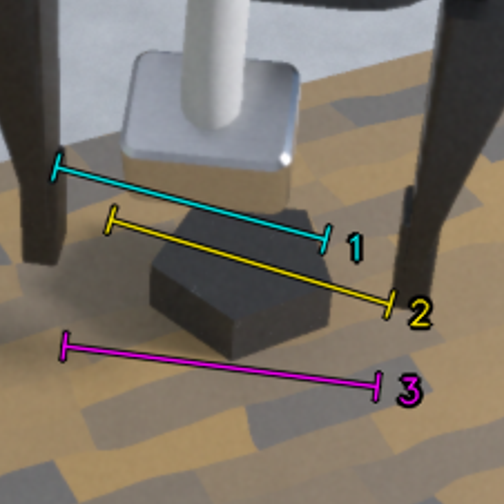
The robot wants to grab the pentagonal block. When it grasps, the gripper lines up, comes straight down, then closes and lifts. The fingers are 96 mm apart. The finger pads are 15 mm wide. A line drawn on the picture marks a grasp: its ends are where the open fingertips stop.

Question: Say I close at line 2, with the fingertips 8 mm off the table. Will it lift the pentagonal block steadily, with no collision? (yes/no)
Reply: yes
